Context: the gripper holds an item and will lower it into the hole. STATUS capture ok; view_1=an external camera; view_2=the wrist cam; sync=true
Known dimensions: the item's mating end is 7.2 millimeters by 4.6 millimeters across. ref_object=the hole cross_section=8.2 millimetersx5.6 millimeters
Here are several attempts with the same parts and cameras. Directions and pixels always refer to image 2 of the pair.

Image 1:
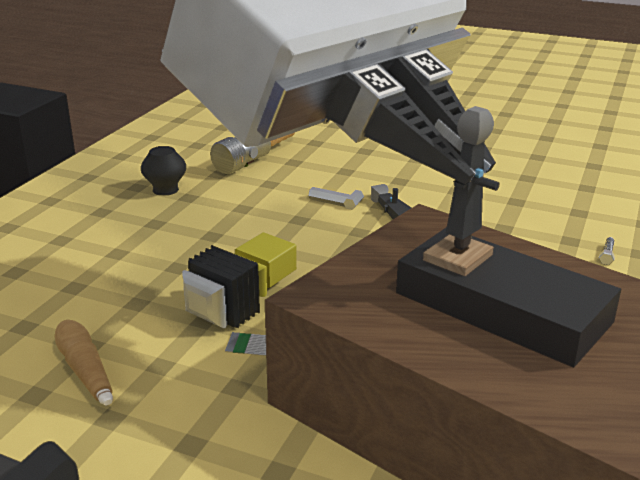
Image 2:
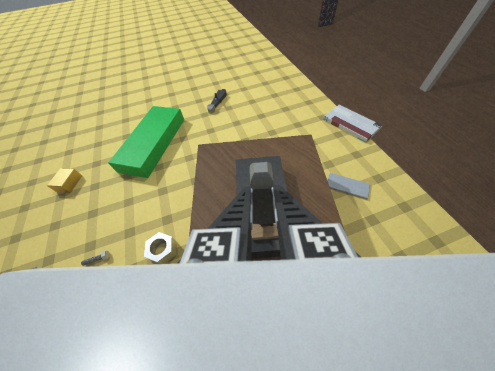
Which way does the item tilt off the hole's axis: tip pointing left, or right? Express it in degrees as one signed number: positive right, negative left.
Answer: 2
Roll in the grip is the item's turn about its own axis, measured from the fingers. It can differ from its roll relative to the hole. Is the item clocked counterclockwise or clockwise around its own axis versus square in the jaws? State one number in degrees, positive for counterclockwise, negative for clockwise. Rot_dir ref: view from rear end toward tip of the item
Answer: 0
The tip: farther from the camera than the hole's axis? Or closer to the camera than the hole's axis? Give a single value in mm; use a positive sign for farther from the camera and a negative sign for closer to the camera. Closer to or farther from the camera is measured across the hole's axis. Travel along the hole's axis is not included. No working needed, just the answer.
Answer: -0.2
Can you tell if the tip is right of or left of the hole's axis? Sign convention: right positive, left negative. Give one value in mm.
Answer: -2.2
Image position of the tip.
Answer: (264,222)
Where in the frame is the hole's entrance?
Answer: (267,222)
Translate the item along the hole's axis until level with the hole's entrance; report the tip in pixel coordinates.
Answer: (264,222)
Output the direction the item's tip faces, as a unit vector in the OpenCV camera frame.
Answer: [0.09, 0.55, 0.83]

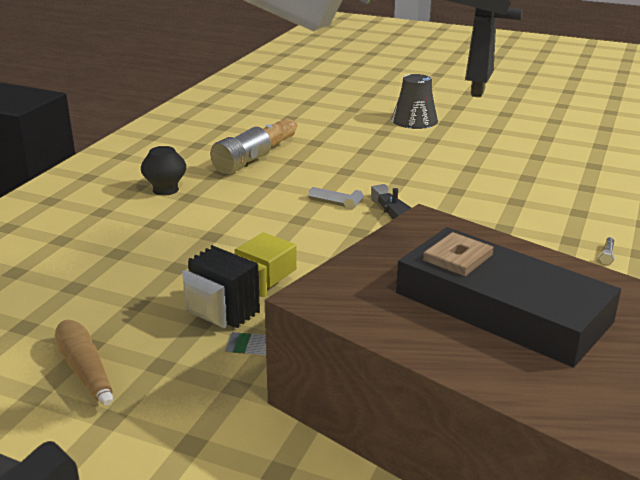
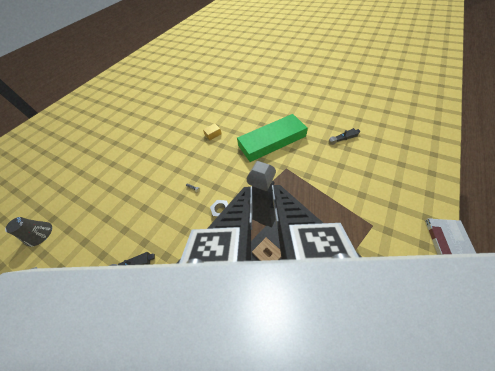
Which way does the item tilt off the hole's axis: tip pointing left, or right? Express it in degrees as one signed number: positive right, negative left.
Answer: 0
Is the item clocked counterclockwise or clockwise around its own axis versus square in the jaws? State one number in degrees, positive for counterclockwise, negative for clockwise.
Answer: -27
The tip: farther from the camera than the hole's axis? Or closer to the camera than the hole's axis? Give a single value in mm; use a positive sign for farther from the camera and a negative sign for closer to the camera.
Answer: 1.7
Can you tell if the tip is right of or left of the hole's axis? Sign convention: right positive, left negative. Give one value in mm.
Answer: -1.7
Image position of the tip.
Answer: (264,222)
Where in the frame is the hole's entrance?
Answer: (267,252)
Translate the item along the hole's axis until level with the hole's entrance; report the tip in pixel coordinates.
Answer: (265,250)
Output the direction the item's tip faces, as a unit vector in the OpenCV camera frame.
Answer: [0.09, 0.55, 0.83]

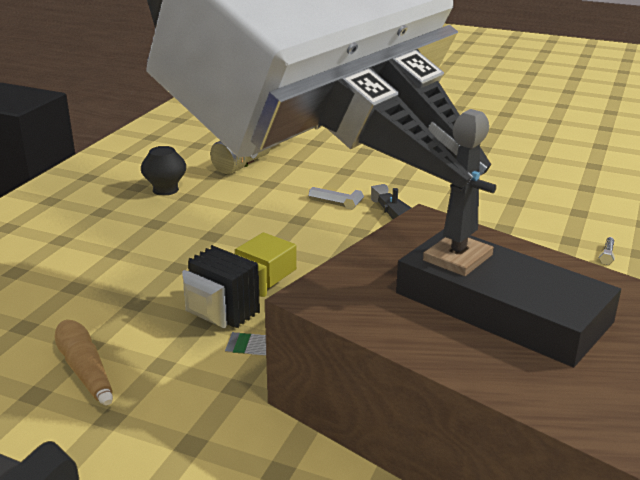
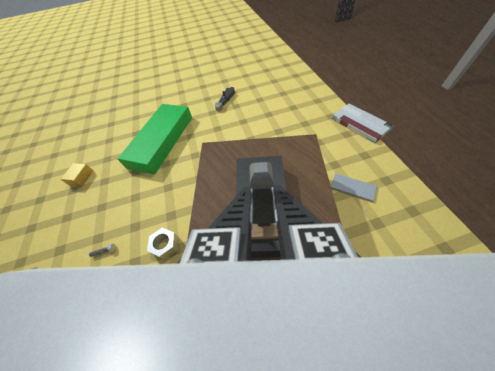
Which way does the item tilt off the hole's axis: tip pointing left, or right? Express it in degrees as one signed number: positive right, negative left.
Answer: 0
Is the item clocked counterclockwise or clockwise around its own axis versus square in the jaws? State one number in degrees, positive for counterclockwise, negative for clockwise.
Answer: 0
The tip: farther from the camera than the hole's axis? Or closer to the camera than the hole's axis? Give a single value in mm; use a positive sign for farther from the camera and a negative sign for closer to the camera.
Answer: 0.0
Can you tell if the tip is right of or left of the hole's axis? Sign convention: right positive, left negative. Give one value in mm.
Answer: 0.0
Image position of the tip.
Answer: (264,222)
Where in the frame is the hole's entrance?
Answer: (264,222)
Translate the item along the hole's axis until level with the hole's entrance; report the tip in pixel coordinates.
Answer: (264,222)
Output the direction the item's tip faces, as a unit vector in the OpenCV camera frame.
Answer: [0.09, 0.55, 0.83]
